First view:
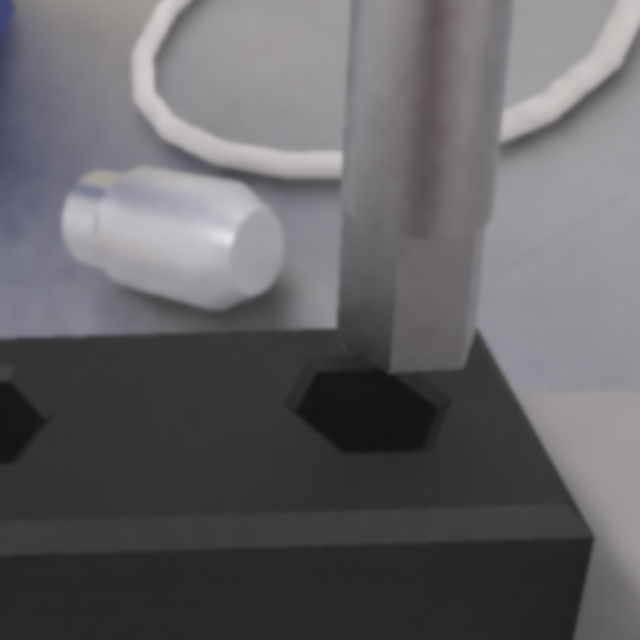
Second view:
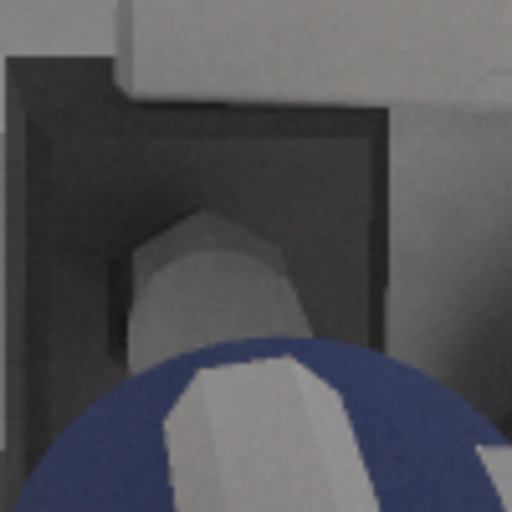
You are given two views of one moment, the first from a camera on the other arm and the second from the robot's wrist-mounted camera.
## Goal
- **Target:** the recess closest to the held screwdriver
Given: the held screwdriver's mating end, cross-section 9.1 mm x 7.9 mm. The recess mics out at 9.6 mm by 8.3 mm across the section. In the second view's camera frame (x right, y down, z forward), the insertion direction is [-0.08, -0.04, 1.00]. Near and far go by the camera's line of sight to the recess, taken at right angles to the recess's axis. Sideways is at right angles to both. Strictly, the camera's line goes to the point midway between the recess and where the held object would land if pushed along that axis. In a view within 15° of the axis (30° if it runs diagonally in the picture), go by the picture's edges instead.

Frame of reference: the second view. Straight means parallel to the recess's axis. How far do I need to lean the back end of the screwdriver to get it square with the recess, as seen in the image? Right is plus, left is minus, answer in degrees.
4.1°
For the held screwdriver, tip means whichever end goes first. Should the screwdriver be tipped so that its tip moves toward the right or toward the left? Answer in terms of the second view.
Its tip should move toward the left.
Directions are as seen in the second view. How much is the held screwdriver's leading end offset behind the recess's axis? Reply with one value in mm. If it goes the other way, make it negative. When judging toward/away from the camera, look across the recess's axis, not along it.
-2
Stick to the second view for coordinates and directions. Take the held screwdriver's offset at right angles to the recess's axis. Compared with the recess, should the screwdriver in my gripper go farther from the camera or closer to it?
It should go farther from the camera.
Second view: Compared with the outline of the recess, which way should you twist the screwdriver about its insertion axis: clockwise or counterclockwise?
Twist it clockwise.
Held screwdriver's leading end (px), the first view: (405, 343)
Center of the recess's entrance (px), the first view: (367, 401)
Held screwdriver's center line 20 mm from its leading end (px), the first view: (426, 51)
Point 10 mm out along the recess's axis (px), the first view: (380, 274)
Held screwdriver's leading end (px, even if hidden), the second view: (206, 288)
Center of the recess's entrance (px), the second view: (195, 306)
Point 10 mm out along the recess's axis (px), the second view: (220, 354)
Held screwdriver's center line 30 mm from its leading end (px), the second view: (244, 464)
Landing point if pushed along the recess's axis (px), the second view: (195, 268)
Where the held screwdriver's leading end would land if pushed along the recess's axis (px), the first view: (398, 399)
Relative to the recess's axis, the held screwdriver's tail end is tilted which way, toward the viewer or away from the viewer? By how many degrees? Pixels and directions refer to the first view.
Away, 3.9°
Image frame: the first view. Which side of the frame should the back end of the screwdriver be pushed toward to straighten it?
Right
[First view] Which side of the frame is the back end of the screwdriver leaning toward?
Left
